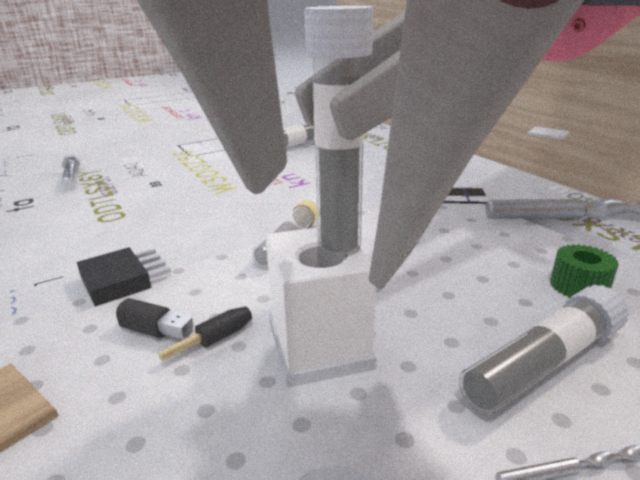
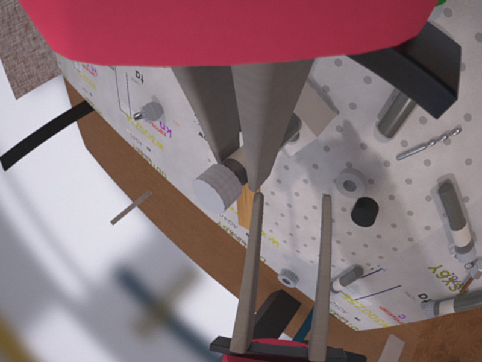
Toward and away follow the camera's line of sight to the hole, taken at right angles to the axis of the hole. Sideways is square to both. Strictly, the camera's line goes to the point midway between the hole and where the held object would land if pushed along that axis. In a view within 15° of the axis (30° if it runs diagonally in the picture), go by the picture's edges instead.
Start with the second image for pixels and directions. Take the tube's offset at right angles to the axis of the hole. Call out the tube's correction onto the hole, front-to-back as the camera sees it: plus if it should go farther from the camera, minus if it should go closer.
+8 mm
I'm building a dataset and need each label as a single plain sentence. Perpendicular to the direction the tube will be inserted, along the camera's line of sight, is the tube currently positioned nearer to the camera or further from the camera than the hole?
It is positioned nearer to the camera.
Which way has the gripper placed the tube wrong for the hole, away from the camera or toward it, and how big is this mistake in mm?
Toward the camera, 8 mm.
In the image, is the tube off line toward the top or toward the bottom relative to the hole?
Toward the top
